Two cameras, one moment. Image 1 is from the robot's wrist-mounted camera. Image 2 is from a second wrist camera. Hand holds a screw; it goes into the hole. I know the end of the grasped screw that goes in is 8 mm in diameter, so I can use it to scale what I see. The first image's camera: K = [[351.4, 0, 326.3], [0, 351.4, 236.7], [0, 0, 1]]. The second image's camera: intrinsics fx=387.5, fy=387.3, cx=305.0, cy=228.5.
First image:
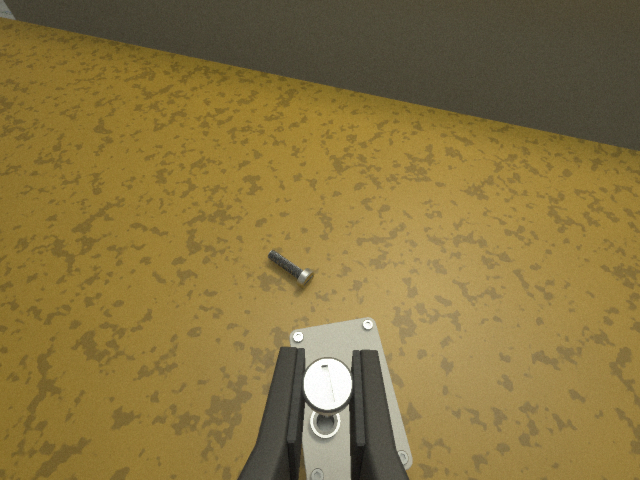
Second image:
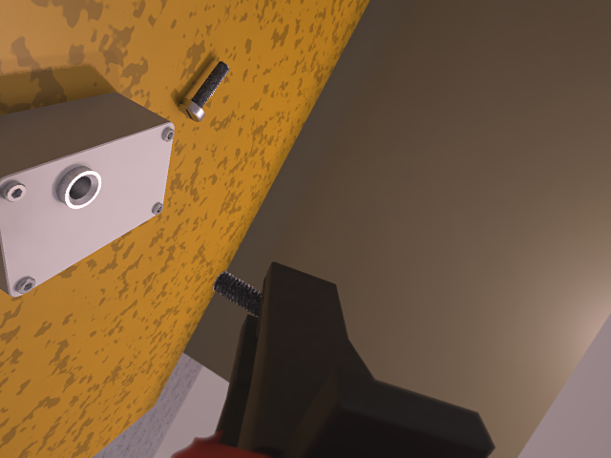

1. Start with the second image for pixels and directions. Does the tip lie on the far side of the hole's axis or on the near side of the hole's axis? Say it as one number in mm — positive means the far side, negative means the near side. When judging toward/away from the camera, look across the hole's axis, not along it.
-2
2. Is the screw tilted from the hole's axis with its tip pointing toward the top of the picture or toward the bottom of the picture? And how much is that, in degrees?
0°
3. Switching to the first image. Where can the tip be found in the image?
[327, 406]
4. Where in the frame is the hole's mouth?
[325, 420]
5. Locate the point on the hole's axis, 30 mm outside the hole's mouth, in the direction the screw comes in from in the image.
[325, 411]
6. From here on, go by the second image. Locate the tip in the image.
[218, 280]
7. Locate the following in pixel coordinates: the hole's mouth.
[84, 190]
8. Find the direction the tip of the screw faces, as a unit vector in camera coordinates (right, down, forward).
[-0.86, -0.48, 0.15]
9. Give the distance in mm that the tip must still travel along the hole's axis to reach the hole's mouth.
61 mm
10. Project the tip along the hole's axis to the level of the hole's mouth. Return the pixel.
[77, 193]
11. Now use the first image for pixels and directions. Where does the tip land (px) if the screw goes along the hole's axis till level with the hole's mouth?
[326, 427]
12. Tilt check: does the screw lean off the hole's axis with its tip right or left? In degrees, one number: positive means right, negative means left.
0
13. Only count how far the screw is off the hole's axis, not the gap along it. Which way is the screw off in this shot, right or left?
It's off to the right.
